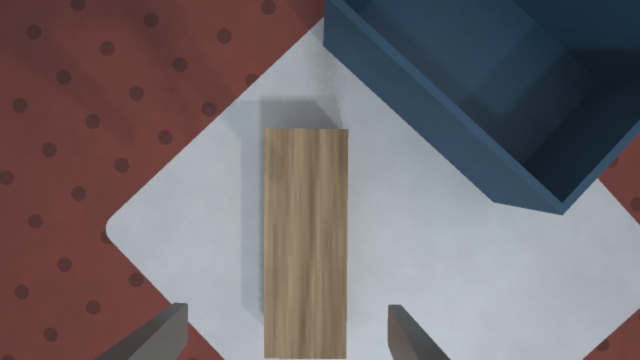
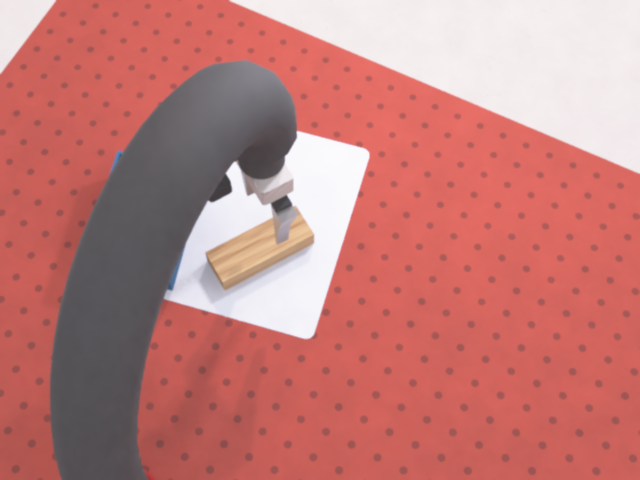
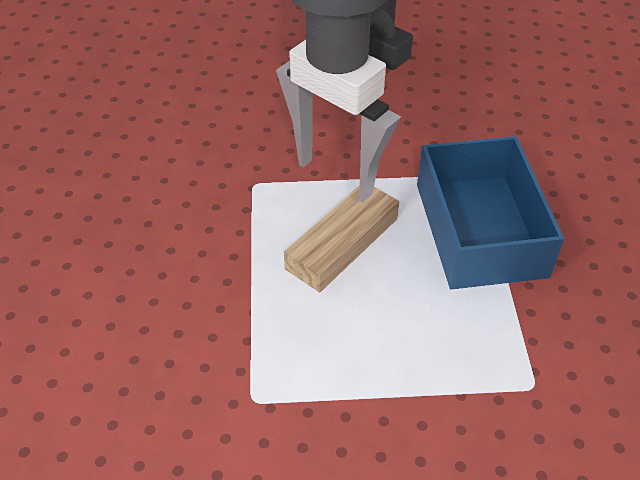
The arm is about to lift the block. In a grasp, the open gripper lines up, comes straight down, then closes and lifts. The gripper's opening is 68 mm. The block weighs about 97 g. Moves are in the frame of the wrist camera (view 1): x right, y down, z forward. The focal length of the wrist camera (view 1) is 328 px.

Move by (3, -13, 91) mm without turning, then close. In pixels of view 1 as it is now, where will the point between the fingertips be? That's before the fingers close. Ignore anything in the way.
(306, 237)

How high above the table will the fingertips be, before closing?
5 mm

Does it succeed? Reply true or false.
true

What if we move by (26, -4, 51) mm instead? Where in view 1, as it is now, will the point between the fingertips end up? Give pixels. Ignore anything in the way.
(349, 269)

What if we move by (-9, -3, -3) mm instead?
(260, 317)

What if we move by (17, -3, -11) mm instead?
(339, 327)
